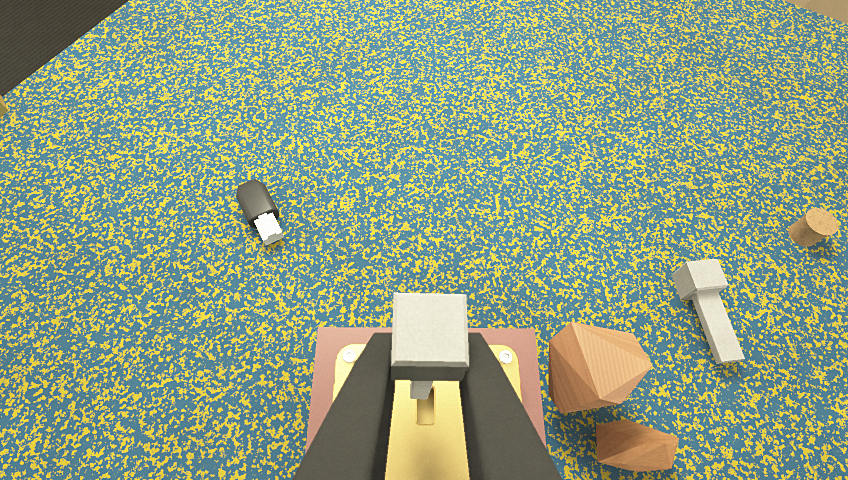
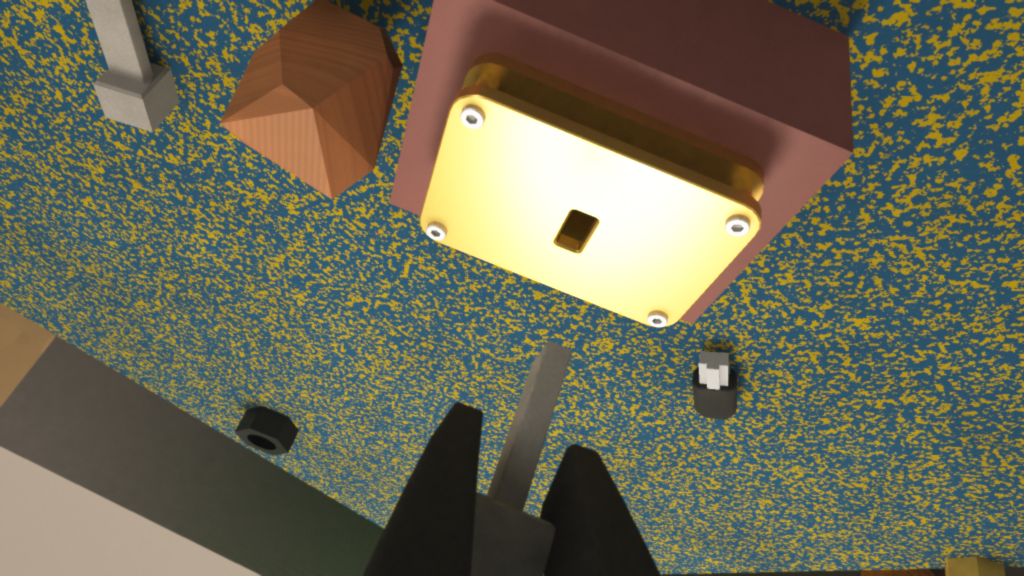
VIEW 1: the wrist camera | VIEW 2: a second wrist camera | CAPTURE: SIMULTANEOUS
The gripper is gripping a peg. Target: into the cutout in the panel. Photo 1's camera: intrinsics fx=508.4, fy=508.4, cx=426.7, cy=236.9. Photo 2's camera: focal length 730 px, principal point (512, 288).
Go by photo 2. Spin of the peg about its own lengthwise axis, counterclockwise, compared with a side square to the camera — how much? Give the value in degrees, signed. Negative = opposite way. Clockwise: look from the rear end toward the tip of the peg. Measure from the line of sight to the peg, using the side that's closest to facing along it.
-9
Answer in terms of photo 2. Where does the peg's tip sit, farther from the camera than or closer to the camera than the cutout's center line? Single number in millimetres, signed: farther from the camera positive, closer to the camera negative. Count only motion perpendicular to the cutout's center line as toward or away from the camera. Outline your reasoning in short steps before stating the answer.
Tip at (551, 358), cutout at (575, 232)
Gap along the axis ≈ 35.4 mm
Pushed straight in, it lands at (582, 243)
Its miss has a component of 8.7 px farther from the camera
Scale that way ≈ 2.71 px/mm
Offset = 8.7 / 2.71 = 3.2 mm
Final answer: 3.2
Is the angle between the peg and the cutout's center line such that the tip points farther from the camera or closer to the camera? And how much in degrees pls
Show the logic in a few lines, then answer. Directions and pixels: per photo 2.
If it were straight, the peg would be seen about 58° from end-on
It's seen about 58° from end-on
Its rear end leans 58 - 58 = 0°
Final answer: 0 deg
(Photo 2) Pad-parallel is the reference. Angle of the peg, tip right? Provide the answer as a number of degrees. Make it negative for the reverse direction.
4
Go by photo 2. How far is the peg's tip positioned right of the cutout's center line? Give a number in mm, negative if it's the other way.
2.3
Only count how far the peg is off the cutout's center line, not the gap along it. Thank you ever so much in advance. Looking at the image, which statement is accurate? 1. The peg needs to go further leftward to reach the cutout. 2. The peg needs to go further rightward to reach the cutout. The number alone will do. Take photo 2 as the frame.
1
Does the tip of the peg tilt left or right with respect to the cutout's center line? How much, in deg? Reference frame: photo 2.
Right, 3 deg
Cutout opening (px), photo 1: (425, 404)
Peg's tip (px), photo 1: (419, 379)
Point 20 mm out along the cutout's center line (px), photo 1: (426, 395)
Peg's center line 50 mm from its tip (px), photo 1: (429, 332)
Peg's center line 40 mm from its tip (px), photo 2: (494, 531)
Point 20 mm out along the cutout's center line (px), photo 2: (558, 294)
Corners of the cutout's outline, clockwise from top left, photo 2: (572, 209), (598, 220), (578, 253), (554, 243)
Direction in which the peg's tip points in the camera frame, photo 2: [0.30, -0.76, 0.58]
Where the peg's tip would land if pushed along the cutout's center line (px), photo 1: (418, 397)
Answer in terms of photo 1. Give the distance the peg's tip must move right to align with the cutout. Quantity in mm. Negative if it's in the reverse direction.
2.9
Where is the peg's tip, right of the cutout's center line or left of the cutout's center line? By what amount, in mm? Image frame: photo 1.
Left, 2.9 mm
